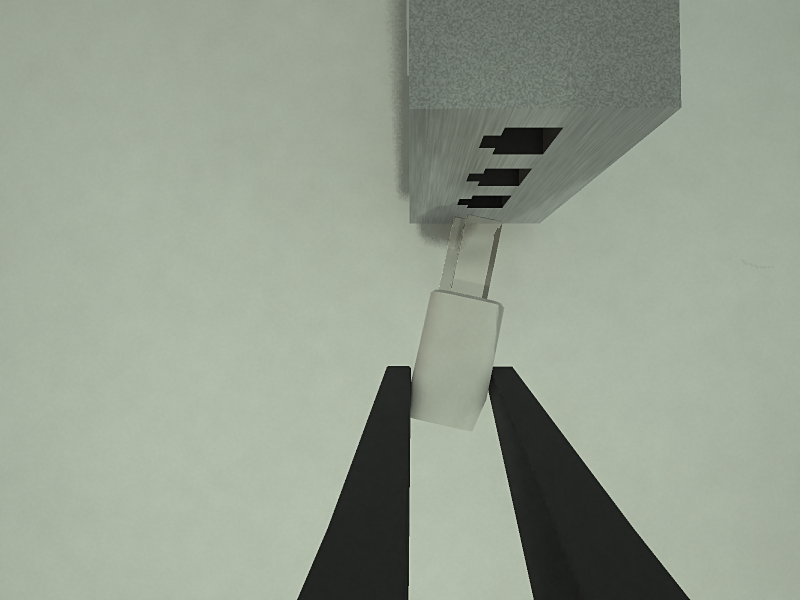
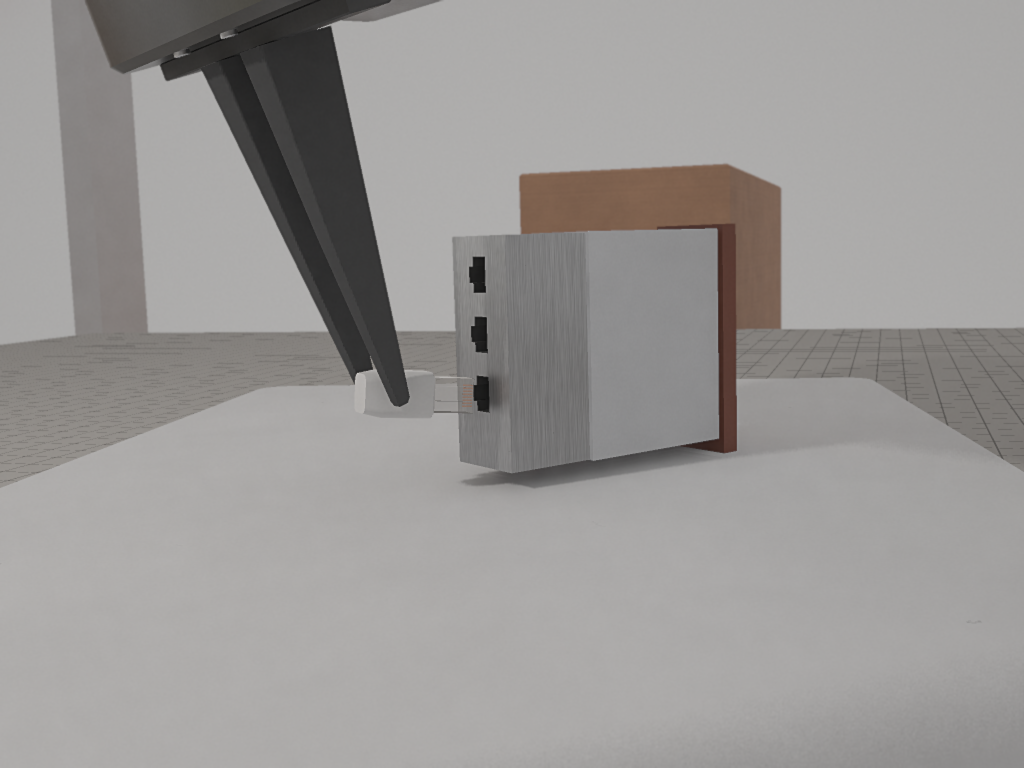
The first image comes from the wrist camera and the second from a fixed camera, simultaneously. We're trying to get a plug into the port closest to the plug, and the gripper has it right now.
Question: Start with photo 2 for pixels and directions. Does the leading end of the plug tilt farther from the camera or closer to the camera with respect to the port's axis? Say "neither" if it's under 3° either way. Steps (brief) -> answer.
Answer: Leading end at [469, 395]
30 mm back along its center line: [384, 393]
If it were straight, that would be at [393, 404]
The difference has a component of 9.4 px farther from the camera
At about 1.59 px/mm, that's 9.4 / 1.59 = 5.9 mm
Its rear end leans asin(5.9 / 30) = 11° that way, so its leading end points closer to the camera
Answer: Closer

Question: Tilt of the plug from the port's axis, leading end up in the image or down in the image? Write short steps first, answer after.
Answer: Leading end at [469, 395]
30 mm back along its center line: [384, 393]
If it were straight, that would be at [393, 404]
The difference has a component of 11.9 px up in the image
At about 3.11 px/mm, that's 11.9 / 3.11 = 3.8 mm
Its rear end leans asin(3.8 / 30) = 7° that way, so its leading end points down in the image
Answer: Down

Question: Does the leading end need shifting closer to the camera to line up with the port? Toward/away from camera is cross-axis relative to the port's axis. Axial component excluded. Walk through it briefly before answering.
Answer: Photo 2: leading end at [469, 395], port at [482, 394]
Photo 1: leading end at [481, 225], port at [488, 202]
Let g be the gap along the axis, d the offset away from photo 2's camera, and s the offset downward in photo 2
s ≈ -0.2 mm
In photo 2 it looks 4.4 mm out along the axis: 0.82 g + 0.58 d = 4.4
In photo 1 it looks -1.3 mm across the axis (right is positive): -1.0 d + 0.03 s = -1.3
Solving: g = 4.5 mm, d = 1.3 mm
Answer: Yes
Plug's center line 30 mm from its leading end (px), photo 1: [449, 379]
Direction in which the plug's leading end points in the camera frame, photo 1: [0.22, -0.97, 0.14]
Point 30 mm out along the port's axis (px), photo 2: [407, 403]
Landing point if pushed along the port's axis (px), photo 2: [480, 393]
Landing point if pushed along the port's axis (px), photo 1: [481, 202]
